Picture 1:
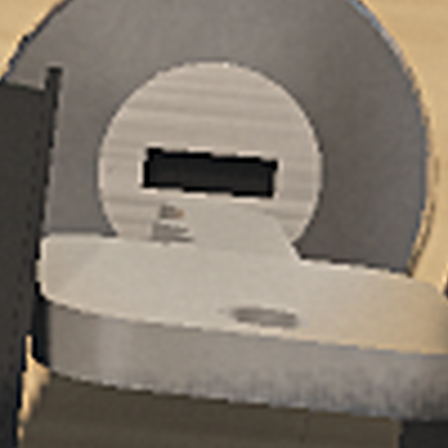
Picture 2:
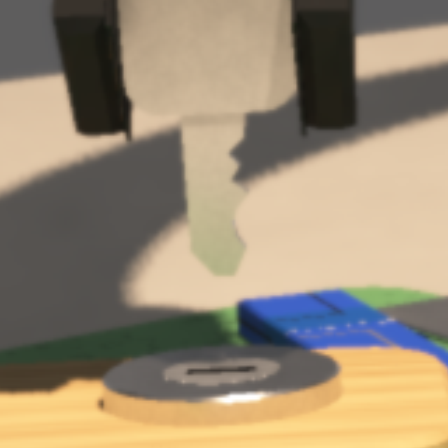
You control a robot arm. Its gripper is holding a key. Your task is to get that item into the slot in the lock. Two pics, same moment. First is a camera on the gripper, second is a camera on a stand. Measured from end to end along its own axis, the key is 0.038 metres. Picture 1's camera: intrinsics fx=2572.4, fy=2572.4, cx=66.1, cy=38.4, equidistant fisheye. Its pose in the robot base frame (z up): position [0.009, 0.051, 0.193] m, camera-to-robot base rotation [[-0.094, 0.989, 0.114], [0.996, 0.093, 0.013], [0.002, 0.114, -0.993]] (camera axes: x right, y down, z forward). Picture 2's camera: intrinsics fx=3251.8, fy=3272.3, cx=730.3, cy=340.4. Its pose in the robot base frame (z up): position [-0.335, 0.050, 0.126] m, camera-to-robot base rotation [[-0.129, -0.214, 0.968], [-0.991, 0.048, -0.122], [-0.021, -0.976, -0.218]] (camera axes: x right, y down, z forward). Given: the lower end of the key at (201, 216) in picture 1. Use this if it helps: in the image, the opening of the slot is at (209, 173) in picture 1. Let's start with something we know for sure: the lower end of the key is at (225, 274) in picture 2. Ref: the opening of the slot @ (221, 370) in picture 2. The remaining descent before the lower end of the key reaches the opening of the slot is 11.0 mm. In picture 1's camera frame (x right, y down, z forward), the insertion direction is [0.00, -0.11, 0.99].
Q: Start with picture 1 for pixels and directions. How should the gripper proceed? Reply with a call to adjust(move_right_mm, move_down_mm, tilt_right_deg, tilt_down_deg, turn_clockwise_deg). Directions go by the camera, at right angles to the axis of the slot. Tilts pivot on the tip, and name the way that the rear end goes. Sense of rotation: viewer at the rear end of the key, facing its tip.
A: adjust(1.1, -0.5, -1, 1, -2)
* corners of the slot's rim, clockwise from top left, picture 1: (145, 147), (278, 159), (273, 199), (141, 187)
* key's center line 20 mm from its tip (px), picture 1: (232, 285)
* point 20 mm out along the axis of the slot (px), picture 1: (231, 237)
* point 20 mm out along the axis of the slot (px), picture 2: (212, 197)
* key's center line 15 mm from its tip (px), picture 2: (216, 144)
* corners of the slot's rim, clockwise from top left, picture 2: (187, 369), (256, 366), (256, 371), (186, 374)
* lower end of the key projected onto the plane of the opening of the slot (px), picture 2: (230, 368)
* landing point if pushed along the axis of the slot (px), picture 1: (191, 182)
